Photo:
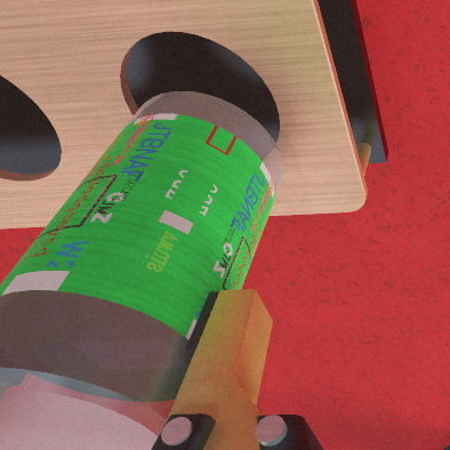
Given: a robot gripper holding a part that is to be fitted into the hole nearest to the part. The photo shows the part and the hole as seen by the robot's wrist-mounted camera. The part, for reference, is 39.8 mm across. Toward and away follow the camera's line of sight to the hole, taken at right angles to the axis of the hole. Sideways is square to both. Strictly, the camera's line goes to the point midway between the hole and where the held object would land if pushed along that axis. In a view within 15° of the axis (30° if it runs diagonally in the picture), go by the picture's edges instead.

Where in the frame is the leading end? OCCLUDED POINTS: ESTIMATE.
[213, 151]
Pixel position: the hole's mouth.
[202, 107]
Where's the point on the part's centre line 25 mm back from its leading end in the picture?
[180, 210]
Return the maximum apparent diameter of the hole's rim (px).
175
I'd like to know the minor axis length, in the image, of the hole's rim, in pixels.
117
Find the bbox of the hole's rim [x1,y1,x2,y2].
[120, 31, 279, 169]
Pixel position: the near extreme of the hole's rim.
[237, 55]
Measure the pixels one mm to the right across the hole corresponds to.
4.0
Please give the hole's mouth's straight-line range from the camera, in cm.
17.4 cm
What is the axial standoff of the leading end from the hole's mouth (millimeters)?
11.0
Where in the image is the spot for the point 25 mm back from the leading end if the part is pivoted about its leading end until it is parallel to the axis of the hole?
[177, 207]
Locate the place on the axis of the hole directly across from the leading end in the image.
[187, 128]
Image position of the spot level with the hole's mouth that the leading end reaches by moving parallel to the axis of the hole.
[226, 130]
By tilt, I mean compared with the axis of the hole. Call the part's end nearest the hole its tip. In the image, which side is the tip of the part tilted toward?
Left
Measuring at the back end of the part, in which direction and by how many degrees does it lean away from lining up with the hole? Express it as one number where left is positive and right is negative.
-2°
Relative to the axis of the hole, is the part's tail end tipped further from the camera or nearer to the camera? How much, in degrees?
1 degree further
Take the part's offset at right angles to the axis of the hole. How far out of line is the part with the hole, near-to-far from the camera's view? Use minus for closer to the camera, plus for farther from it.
+2.3 mm
